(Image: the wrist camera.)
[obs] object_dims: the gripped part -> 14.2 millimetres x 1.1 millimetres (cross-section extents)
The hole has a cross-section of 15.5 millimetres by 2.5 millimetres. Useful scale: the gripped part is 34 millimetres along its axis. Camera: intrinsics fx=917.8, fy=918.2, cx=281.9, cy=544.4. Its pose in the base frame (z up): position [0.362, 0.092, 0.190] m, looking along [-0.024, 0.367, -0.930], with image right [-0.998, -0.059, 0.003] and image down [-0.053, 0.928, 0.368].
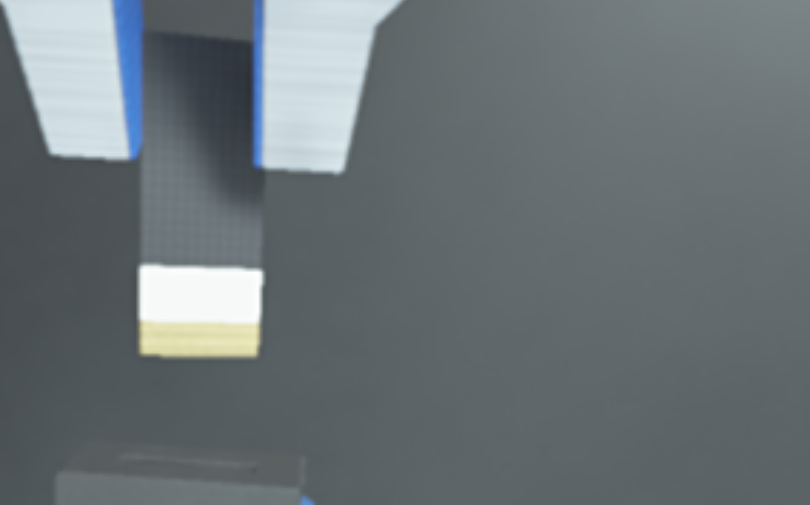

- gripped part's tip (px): [199, 353]
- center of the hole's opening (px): [187, 462]
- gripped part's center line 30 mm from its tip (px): [206, 78]
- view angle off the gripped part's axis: 80 degrees
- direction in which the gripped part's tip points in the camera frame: [-0.06, 0.93, 0.37]
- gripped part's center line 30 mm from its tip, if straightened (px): [206, 78]
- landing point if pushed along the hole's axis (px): [197, 440]
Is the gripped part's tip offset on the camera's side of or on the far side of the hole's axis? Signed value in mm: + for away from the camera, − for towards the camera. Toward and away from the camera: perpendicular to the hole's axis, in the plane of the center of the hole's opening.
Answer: 10.0
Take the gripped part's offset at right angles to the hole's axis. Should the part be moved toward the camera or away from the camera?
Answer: toward the camera
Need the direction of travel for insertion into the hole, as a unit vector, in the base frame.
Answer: [0.00, 1.00, 0.00]
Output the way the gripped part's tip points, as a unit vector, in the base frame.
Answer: [0.00, 1.00, 0.00]
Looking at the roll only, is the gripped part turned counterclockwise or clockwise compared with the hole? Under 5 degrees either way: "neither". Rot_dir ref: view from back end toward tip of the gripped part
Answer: counterclockwise
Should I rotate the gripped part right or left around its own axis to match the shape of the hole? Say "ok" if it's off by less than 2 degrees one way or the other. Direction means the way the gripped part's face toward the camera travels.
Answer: left
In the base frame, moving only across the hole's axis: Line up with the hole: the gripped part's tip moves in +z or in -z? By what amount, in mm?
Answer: +z, 10.1 mm
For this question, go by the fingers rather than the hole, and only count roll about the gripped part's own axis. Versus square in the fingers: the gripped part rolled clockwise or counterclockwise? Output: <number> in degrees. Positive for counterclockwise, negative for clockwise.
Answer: 19
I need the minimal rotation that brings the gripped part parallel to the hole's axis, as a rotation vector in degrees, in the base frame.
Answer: [0, 0, 0]
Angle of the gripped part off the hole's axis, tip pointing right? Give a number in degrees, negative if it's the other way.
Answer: 0
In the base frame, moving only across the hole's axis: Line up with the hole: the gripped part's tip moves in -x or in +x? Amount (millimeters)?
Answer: +x, 0.3 mm
